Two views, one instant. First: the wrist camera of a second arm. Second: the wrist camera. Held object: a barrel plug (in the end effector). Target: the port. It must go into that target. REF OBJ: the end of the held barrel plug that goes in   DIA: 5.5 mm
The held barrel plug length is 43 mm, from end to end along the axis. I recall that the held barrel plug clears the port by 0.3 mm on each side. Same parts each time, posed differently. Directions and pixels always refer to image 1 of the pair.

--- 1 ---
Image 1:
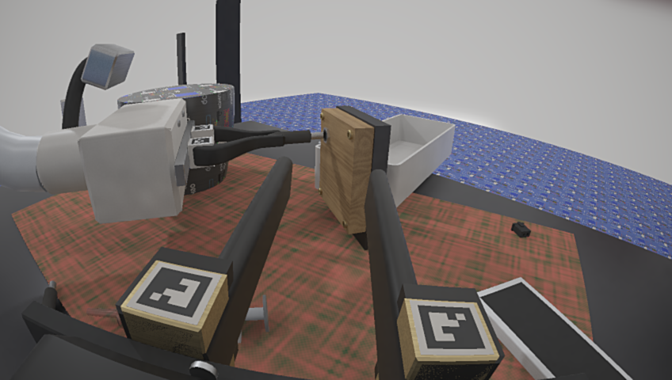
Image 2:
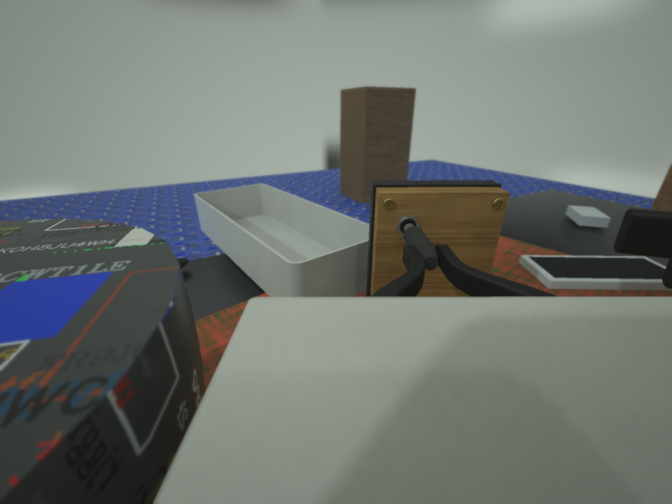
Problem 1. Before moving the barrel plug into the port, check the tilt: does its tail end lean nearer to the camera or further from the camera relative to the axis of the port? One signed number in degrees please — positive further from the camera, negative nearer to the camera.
0.0

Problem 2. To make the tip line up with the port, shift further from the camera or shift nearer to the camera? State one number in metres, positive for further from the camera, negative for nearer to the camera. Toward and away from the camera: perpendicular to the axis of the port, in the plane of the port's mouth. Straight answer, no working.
0.000

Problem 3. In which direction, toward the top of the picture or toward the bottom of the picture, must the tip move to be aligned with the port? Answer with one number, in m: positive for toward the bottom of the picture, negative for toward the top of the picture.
0.000

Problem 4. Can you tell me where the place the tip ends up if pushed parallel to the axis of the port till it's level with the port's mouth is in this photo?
(325, 135)

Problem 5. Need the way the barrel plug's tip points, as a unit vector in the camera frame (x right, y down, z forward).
[0.94, -0.10, 0.33]

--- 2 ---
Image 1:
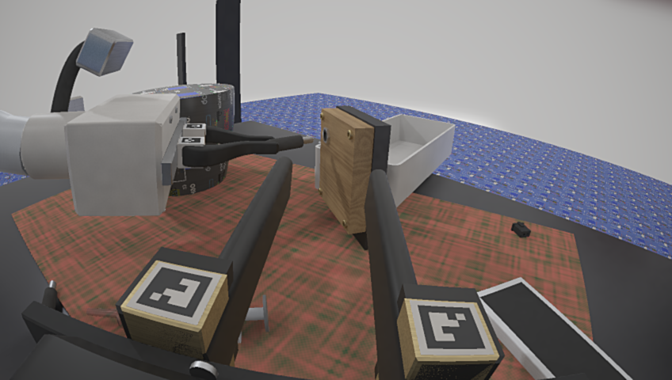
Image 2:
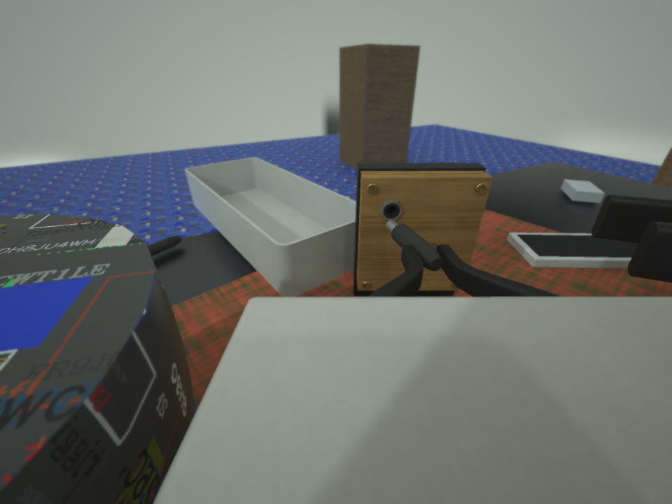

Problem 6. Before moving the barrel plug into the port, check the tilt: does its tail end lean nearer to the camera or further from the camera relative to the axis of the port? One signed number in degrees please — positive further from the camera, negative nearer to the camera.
-17.5

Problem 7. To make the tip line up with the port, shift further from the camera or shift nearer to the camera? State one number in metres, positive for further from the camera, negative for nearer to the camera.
-0.003

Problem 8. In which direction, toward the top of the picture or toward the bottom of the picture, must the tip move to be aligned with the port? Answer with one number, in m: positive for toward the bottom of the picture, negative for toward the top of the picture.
-0.003

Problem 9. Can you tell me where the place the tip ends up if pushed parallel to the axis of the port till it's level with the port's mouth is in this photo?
(324, 138)

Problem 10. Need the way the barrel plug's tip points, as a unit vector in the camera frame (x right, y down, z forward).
[0.79, -0.21, 0.58]
